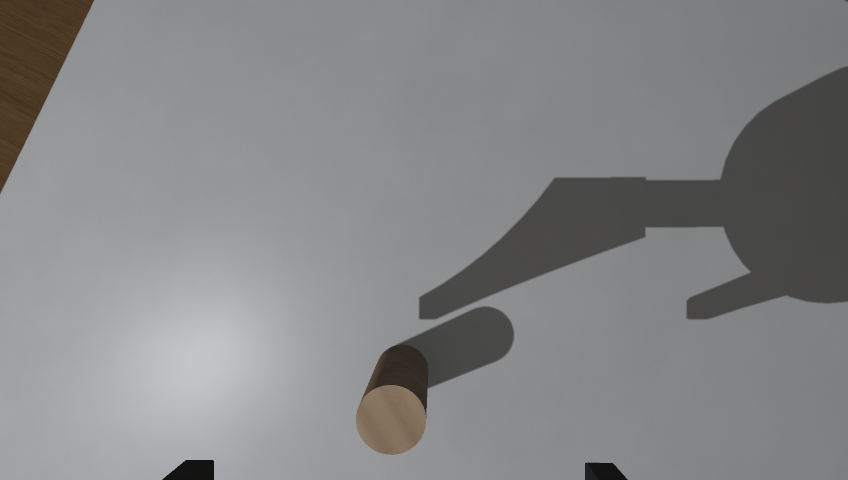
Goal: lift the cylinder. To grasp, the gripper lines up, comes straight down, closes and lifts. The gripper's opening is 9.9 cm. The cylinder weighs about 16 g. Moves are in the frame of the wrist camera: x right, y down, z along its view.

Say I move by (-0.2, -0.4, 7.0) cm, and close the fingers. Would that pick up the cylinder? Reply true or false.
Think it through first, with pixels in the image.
Open fingertips: (278, 384) and (524, 385)
Their height above the table: 2.8 cm
Way in: clear.
The fingers overlap it by 3.2 cm from their tips.
Width at the pads: 2.3 cm
Once gripped, the pads press on it head-on.
Weight: about 16 g
Center of mass: (397, 391), 0.2 cm horizontally from the middle of where it's gripped
The pads can hold that.
Answer: true

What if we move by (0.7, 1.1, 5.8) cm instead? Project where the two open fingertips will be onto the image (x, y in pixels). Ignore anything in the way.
(293, 433) and (555, 435)

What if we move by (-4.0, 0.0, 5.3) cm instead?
(165, 408) and (432, 410)
